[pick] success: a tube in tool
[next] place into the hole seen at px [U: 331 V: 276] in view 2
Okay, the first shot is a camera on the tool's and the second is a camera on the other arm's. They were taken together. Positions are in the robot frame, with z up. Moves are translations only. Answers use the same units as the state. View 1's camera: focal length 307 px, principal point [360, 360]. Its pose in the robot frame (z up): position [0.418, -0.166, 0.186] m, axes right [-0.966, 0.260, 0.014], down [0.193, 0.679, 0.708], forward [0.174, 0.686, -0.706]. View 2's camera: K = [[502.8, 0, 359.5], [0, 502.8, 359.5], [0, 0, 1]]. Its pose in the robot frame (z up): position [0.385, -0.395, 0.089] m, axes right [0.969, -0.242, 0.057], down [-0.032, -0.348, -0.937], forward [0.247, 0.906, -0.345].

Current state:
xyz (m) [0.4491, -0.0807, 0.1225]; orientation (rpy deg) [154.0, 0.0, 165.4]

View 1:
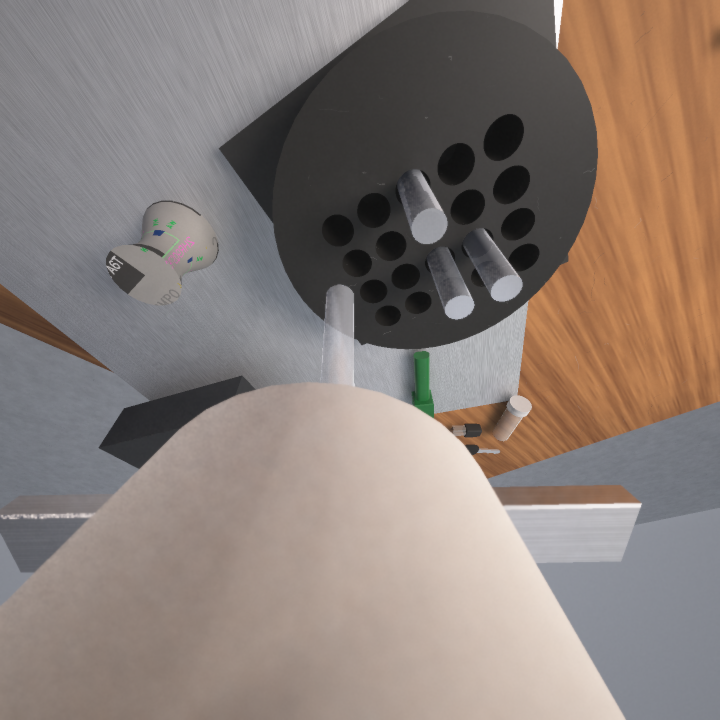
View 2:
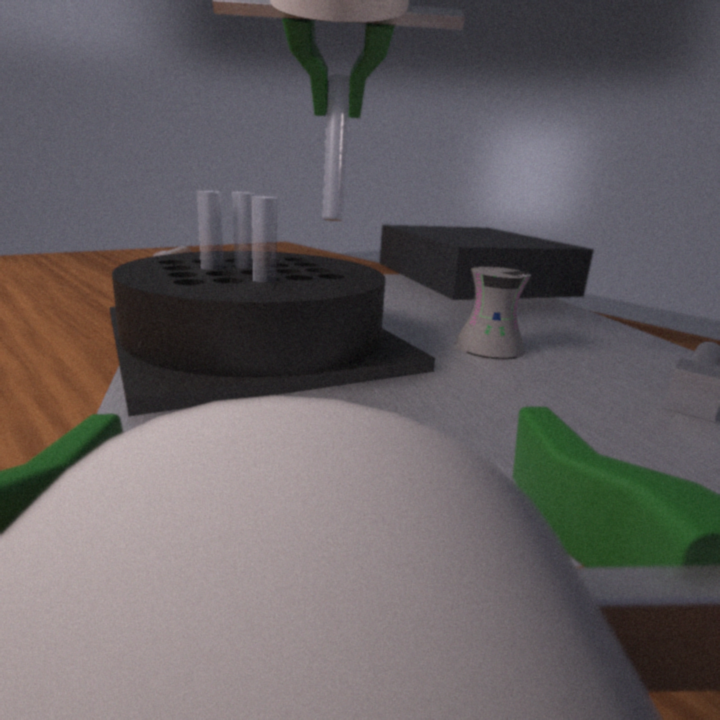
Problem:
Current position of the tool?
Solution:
[0.4491, -0.0807, 0.1225]
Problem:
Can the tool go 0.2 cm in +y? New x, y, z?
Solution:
[0.4491, -0.0787, 0.1225]
